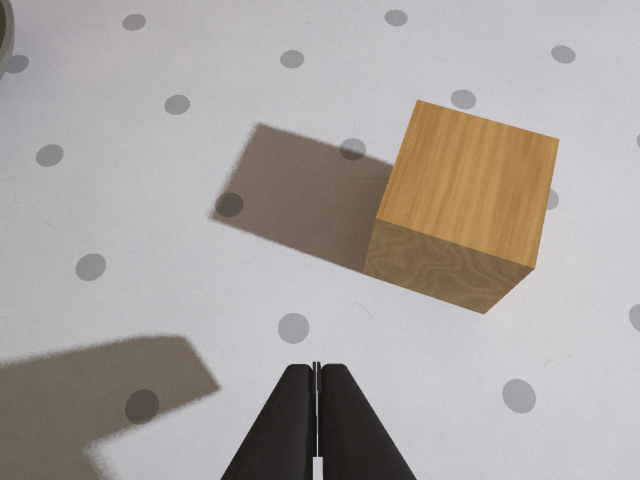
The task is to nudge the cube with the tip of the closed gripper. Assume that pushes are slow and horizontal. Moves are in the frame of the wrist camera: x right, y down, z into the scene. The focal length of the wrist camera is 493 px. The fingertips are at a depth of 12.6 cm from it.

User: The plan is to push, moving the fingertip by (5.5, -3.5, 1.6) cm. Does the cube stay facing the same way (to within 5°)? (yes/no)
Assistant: no

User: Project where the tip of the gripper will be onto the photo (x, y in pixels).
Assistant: (508, 252)

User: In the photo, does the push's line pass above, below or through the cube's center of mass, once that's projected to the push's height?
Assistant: Below it

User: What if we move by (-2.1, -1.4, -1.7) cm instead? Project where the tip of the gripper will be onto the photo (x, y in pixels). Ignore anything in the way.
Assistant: (222, 352)
